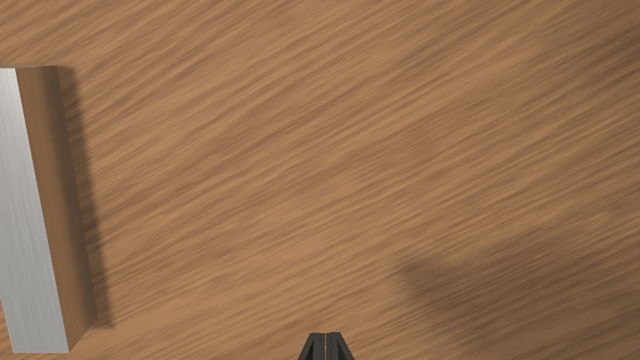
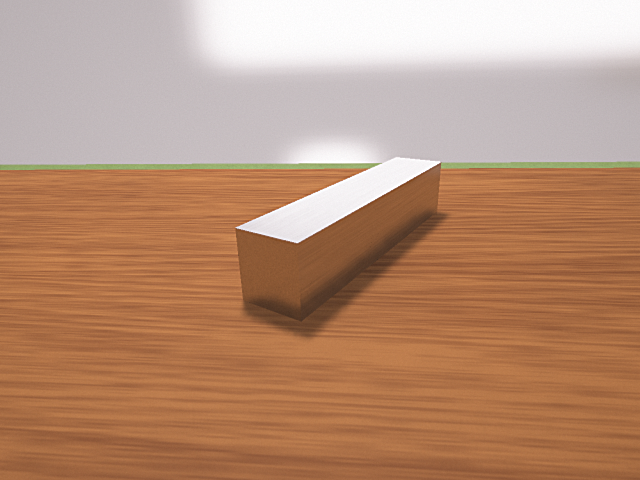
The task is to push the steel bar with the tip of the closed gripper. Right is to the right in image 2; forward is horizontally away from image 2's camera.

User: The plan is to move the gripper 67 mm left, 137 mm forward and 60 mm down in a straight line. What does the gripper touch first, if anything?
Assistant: The steel bar
